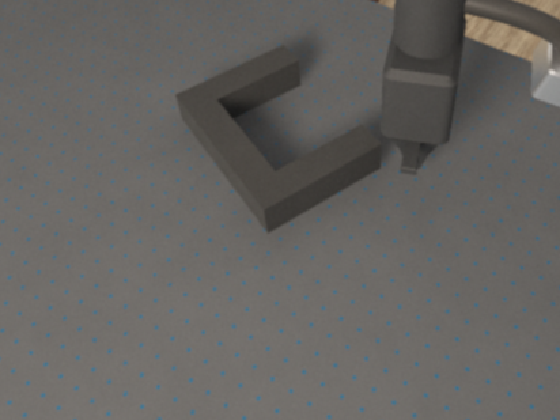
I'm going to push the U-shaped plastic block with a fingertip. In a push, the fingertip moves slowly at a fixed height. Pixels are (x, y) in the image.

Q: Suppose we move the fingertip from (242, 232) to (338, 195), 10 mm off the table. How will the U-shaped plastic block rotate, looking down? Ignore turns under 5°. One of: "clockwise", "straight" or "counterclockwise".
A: counterclockwise
